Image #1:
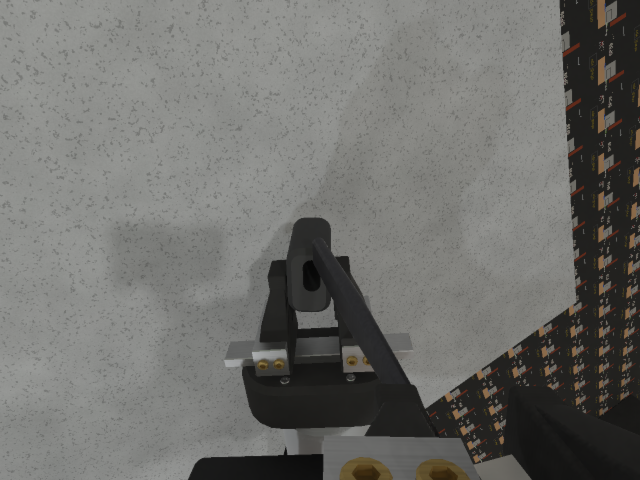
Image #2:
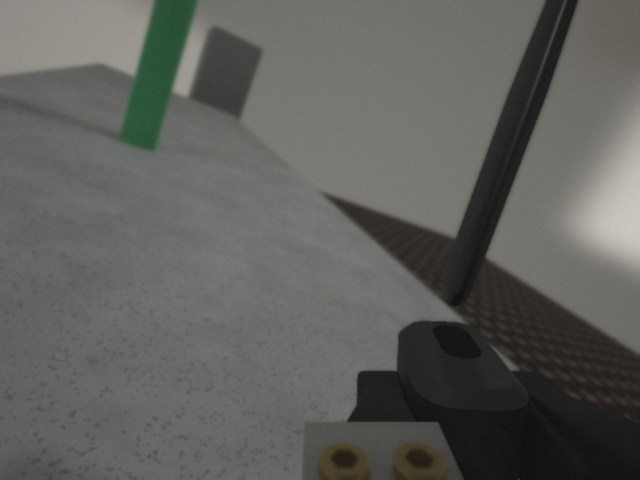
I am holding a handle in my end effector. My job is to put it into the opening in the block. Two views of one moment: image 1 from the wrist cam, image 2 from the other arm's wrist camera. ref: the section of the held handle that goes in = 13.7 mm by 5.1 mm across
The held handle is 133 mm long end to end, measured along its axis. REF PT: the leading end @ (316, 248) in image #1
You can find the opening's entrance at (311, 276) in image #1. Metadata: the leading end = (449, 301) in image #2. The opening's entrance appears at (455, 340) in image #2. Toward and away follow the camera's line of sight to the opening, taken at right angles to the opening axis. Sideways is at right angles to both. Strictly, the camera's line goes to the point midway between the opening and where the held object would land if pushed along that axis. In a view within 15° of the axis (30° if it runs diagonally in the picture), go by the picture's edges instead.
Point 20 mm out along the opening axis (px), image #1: (309, 300)
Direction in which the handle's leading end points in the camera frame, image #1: [-0.24, -0.39, 0.89]
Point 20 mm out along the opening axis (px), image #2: (462, 253)
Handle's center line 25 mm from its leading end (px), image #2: (483, 209)
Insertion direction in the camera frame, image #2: [0.00, 0.98, 0.20]
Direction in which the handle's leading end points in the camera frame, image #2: [-0.27, 0.94, 0.20]
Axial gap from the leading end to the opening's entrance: 3.4 mm
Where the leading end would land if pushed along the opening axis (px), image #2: (448, 313)
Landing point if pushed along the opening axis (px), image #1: (316, 244)
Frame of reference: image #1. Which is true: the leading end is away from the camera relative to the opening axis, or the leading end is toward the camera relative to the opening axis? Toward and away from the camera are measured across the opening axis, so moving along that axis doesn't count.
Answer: Toward
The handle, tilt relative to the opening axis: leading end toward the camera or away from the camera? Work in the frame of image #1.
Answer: Away
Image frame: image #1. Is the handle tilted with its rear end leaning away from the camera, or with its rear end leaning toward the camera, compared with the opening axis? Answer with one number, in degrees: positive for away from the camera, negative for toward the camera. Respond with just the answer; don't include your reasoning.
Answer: -2
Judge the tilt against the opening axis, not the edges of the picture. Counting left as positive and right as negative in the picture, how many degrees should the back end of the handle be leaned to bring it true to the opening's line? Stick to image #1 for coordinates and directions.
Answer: 15°
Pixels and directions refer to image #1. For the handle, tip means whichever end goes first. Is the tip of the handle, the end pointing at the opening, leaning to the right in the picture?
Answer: No
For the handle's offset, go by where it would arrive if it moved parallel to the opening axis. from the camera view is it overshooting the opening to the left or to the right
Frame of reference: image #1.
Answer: to the right
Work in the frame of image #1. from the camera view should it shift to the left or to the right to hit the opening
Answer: to the left
